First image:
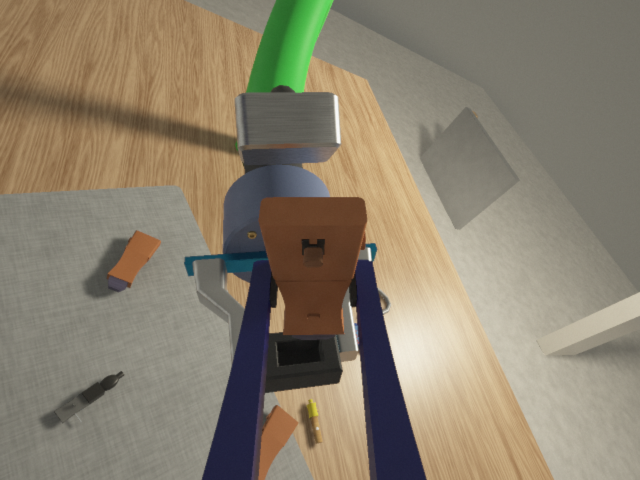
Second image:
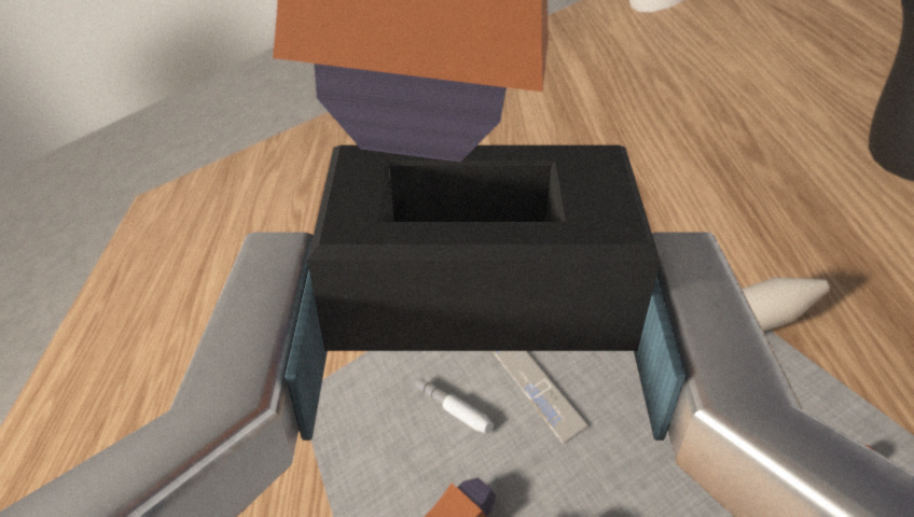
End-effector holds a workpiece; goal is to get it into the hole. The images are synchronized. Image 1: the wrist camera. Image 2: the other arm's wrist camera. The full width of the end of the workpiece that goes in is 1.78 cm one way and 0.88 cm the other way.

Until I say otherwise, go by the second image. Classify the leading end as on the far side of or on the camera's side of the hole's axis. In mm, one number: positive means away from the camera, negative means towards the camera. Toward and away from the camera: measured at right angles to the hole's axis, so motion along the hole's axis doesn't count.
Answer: -3.0
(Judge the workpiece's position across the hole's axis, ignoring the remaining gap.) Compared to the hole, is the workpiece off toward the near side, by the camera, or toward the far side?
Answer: Toward the near side, 3.0 mm.
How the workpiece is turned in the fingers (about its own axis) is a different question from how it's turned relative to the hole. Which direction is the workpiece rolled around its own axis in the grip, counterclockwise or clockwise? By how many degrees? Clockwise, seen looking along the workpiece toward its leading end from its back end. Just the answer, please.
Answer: 0 degrees
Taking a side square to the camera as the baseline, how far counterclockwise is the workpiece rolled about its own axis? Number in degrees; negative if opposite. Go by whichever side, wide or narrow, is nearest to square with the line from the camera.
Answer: -10
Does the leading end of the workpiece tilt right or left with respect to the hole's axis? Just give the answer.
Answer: left
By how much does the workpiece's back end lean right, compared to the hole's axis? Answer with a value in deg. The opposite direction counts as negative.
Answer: +4
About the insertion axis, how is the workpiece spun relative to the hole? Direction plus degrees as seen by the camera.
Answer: CW 8°
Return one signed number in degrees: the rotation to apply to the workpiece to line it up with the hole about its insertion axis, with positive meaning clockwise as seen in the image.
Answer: -8
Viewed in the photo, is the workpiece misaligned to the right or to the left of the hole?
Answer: Left
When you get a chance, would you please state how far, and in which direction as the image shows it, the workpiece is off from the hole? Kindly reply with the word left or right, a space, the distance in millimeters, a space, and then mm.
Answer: left 6.2 mm
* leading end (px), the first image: [313, 334]
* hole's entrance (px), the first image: [299, 351]
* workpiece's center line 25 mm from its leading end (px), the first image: [313, 304]
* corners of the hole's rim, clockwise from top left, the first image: [276, 342], [320, 337], [323, 360], [278, 366]
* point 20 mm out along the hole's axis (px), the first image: [301, 329]
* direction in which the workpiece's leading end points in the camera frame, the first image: [-0.01, 0.65, 0.76]
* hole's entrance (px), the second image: [471, 189]
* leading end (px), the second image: [414, 142]
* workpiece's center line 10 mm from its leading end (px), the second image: [417, 54]
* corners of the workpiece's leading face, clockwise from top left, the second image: [371, 122], [466, 135], [460, 162], [360, 149]
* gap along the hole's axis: 8.7 mm
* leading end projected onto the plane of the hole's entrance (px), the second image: [417, 206]
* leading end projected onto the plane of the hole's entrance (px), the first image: [312, 343]
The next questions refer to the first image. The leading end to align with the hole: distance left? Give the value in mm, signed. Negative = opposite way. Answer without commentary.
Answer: +5.2
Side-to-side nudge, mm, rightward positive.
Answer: -5.2 mm
